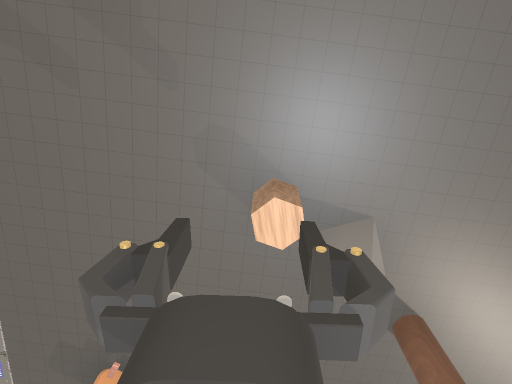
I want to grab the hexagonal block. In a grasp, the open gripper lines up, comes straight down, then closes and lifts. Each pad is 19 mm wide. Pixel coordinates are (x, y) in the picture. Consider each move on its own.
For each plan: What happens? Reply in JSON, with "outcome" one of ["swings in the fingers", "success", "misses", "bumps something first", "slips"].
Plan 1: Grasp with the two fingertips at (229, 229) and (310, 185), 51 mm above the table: {"outcome": "misses"}
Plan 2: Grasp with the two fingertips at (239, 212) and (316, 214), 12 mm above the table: {"outcome": "success"}
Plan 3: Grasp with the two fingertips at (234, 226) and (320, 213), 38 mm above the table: {"outcome": "success"}
